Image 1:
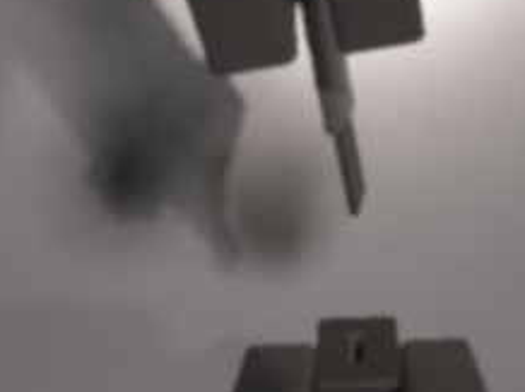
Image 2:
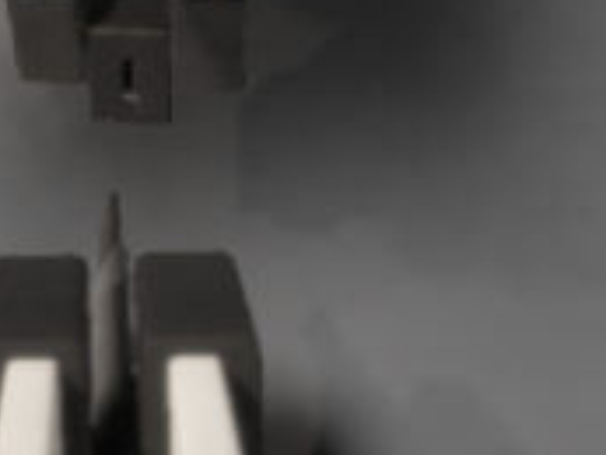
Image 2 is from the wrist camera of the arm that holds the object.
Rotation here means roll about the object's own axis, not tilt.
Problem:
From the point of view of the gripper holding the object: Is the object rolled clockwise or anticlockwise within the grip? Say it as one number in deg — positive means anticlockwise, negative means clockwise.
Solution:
-14
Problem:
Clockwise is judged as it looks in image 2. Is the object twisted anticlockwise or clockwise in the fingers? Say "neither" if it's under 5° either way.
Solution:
Clockwise
